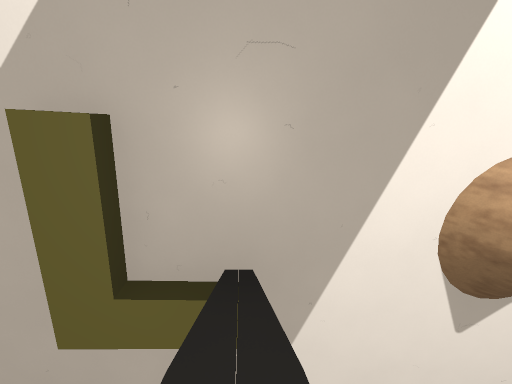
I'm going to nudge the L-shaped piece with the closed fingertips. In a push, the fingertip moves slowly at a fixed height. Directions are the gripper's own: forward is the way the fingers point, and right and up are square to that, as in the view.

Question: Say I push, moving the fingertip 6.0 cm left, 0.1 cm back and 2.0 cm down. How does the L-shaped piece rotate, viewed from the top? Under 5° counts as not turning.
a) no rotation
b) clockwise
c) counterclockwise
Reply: b

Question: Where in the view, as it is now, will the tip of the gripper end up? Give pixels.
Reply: (114, 311)

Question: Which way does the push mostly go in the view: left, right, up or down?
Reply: left
